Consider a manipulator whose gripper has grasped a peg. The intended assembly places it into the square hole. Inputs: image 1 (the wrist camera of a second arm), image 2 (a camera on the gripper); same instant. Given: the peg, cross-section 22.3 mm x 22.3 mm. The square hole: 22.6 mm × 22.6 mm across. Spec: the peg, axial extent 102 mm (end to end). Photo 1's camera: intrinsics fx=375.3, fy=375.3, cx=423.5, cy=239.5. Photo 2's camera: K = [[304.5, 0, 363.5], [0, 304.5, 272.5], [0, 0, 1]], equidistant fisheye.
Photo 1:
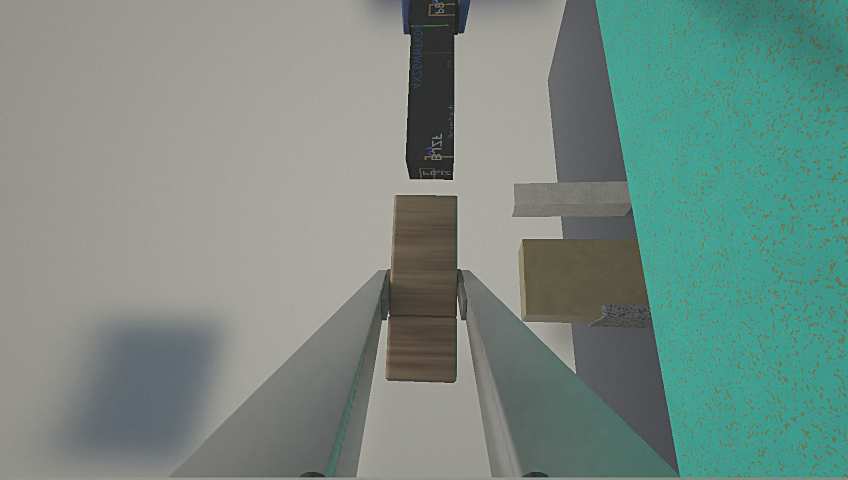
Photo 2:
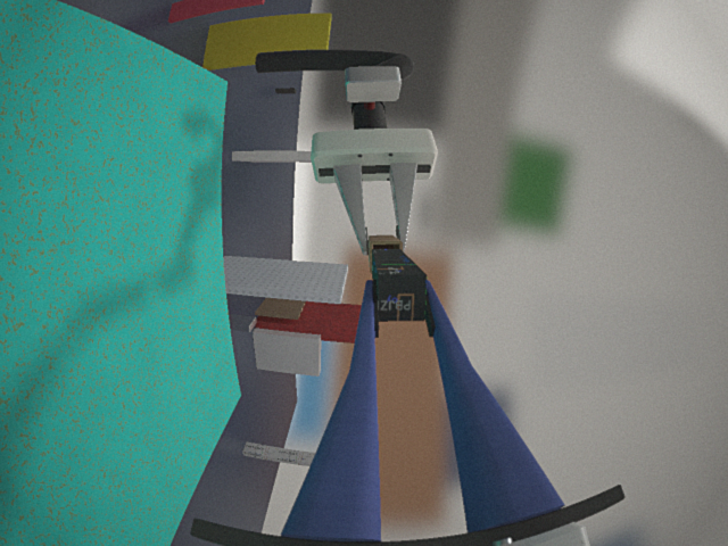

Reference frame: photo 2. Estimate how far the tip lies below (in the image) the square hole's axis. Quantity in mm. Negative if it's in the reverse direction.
1.6

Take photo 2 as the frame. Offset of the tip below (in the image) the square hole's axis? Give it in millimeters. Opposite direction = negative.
1.6

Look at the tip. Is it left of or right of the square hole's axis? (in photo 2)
left

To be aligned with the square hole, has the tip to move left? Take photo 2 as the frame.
no

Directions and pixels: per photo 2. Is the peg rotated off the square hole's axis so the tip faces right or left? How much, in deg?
0°
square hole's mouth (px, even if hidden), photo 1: (426, 205)
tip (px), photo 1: (430, 170)
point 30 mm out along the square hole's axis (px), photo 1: (428, 148)
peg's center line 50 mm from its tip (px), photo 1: (432, 82)
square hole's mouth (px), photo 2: (386, 257)
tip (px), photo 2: (386, 263)
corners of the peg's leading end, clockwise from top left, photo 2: (372, 248), (400, 249), (399, 276), (371, 276)
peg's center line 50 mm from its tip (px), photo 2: (392, 275)
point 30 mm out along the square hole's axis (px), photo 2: (389, 263)
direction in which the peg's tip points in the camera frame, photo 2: [0.00, -0.19, 0.98]
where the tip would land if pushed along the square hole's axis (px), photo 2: (384, 259)
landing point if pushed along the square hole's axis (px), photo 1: (429, 207)

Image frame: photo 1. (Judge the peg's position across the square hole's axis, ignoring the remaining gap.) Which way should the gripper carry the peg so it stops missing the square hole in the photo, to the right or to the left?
It should carry it to the left.
